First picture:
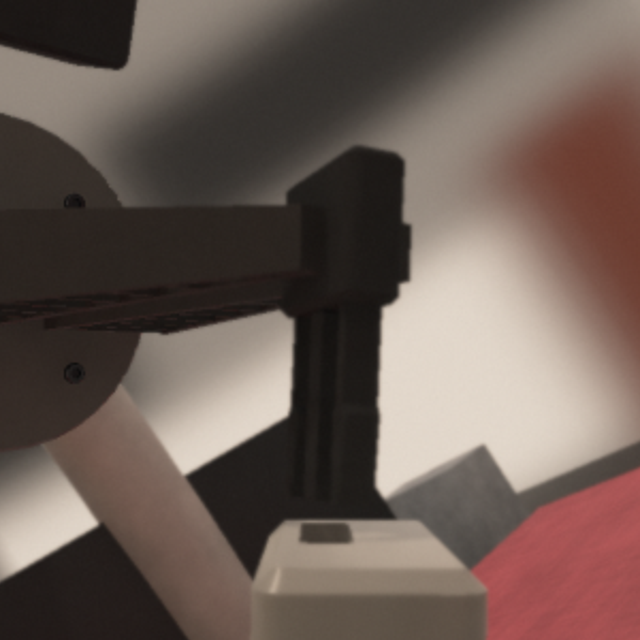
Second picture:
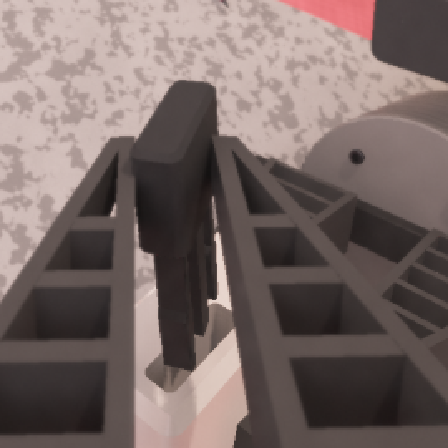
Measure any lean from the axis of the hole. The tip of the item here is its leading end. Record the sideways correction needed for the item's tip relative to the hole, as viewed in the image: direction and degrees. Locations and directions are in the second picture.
Left, 3°
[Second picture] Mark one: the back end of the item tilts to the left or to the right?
left
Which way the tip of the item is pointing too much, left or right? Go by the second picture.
It points too much to the right.
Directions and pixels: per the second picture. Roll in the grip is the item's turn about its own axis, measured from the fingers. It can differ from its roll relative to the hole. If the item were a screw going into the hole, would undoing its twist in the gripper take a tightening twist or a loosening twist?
It would take a loosening twist of 20 degrees.
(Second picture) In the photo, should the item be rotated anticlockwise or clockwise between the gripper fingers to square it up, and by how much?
It should be rotated 20° anticlockwise between the fingers.
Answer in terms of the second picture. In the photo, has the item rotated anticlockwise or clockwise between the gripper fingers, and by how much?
It has rotated 20° clockwise between the fingers.
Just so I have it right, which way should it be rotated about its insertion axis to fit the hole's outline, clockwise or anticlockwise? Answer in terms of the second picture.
Clockwise
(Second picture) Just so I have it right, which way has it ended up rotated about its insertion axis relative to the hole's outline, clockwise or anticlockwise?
Anticlockwise
